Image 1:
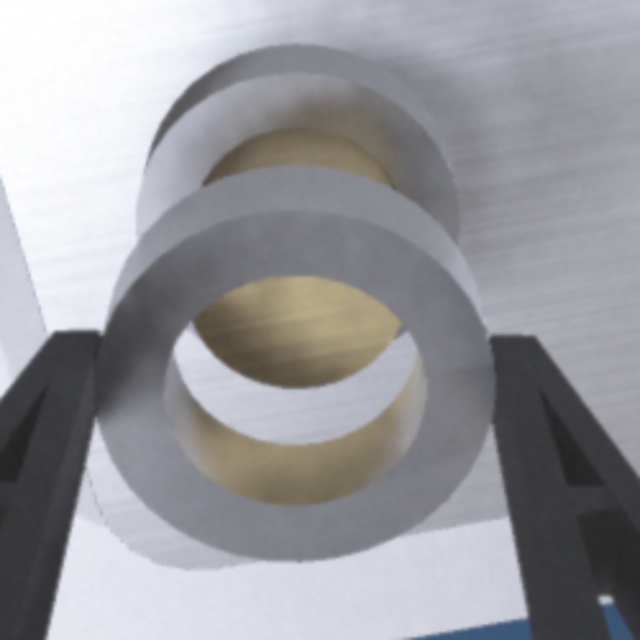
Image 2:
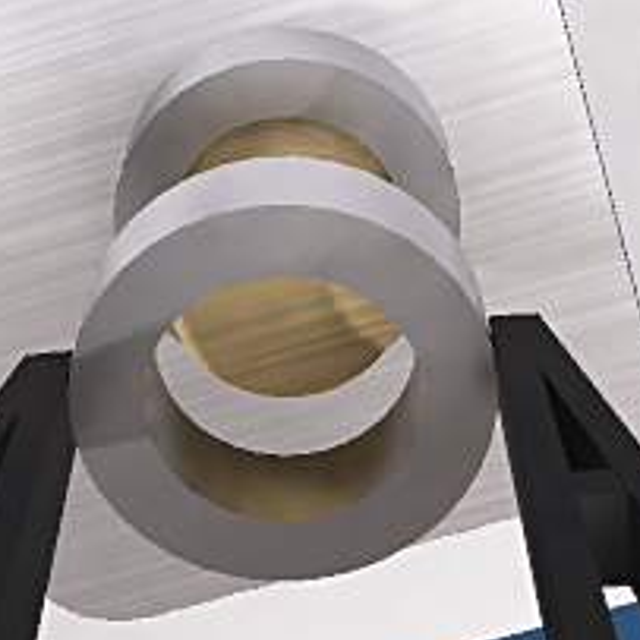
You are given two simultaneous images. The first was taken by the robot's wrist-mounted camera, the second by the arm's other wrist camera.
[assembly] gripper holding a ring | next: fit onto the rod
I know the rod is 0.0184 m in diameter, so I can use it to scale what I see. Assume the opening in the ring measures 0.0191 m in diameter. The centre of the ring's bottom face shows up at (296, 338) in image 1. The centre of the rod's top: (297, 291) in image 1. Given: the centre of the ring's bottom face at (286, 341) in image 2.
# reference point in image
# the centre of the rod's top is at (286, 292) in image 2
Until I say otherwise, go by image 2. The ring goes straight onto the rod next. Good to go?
Yes. It's lined up and straight, so push it straight on.
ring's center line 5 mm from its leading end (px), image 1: (296, 369)
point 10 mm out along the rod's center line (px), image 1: (296, 348)
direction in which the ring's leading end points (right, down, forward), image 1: [-0.05, -0.37, 0.93]
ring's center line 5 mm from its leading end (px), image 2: (285, 375)
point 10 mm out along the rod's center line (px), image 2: (285, 354)
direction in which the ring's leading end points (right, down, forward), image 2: [-0.04, -0.37, 0.93]
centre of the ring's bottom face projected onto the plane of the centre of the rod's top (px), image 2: (286, 292)
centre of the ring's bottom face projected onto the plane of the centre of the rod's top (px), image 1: (297, 292)
